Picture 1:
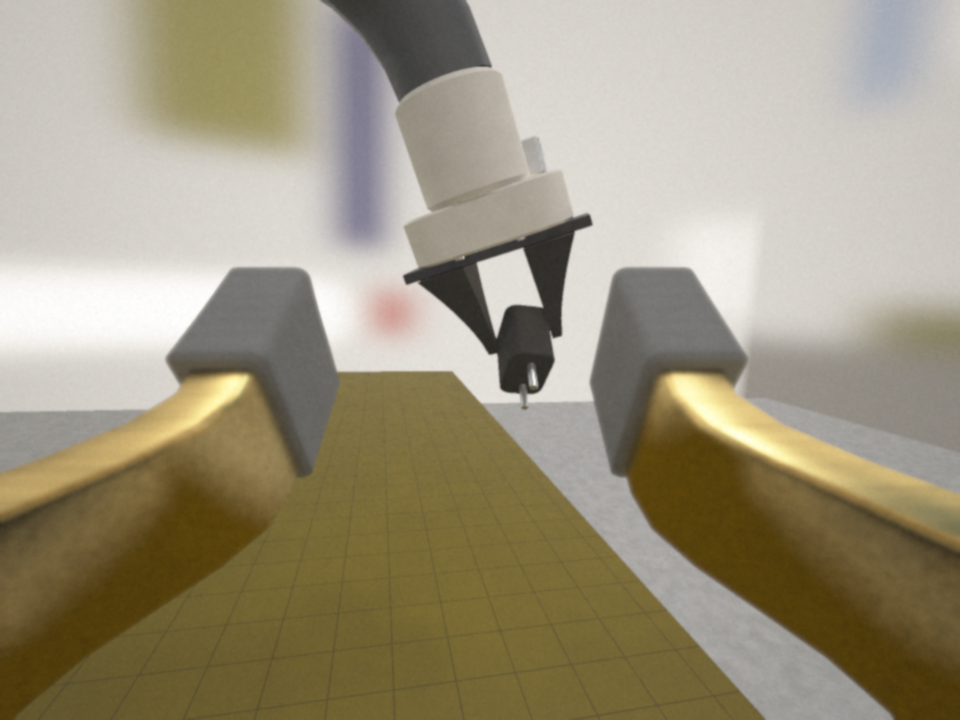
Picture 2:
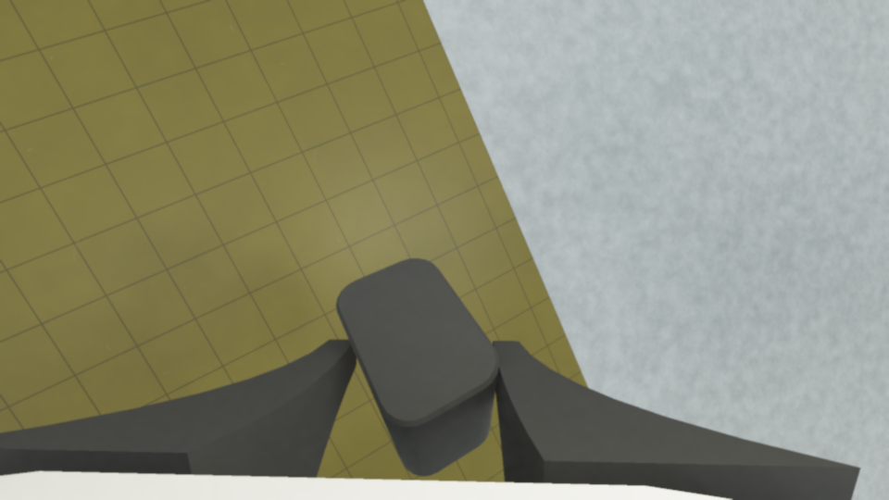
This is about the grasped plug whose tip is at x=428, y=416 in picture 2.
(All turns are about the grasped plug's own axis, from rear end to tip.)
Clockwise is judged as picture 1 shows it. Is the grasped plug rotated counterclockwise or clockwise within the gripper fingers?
clockwise
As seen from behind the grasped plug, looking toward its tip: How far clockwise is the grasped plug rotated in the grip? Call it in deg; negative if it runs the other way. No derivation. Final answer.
-31
